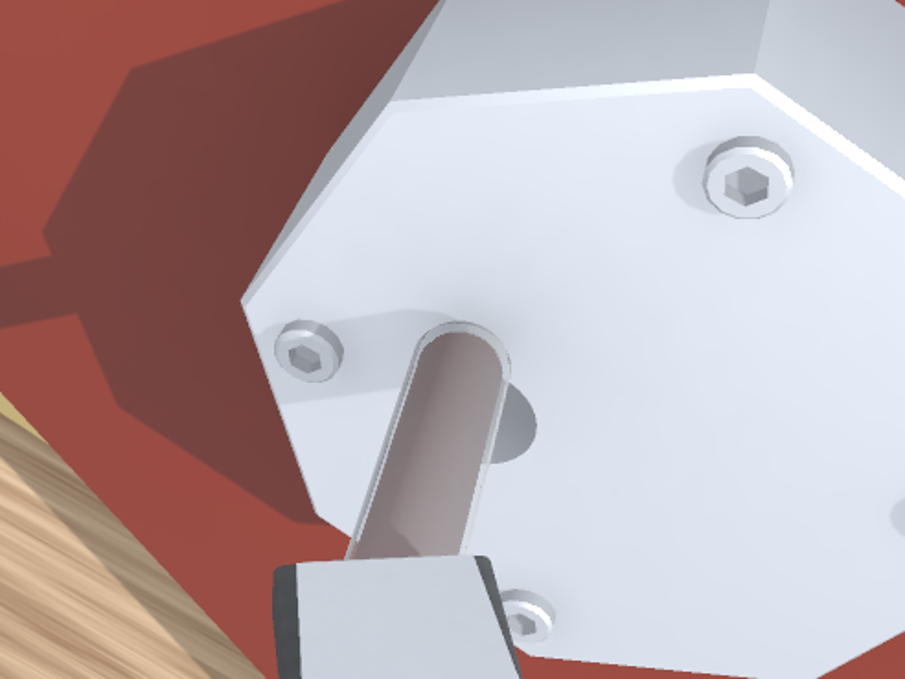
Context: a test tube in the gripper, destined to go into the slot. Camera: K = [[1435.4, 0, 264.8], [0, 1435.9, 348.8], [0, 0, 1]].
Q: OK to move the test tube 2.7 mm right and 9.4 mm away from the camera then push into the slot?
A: No. Swing the test tube's tail end 3° left and 5° away from the camera, pivoting on its tip. Then make that move, and slide it straight in.

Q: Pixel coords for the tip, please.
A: [463, 357]

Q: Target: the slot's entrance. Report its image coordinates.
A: [472, 416]

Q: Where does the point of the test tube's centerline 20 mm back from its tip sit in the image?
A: [421, 505]

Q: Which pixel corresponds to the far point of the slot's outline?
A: [456, 458]

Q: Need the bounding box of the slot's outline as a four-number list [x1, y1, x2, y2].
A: [409, 366, 536, 464]

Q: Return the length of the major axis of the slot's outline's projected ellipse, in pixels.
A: 131 px

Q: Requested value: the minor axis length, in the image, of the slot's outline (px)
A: 92 px

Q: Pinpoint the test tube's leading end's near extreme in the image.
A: [475, 323]

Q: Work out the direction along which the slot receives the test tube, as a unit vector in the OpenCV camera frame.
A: [0.34, -0.63, 0.70]

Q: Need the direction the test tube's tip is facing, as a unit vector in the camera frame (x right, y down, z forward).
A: [0.27, -0.58, 0.77]

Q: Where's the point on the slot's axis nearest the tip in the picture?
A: [464, 436]

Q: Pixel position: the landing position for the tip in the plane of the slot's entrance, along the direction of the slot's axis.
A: [471, 337]
